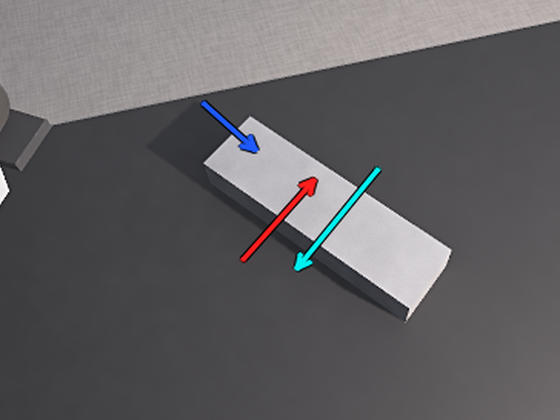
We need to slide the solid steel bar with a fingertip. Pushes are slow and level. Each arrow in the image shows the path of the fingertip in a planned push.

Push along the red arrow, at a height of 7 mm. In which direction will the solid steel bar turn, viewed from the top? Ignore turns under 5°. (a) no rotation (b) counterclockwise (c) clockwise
c
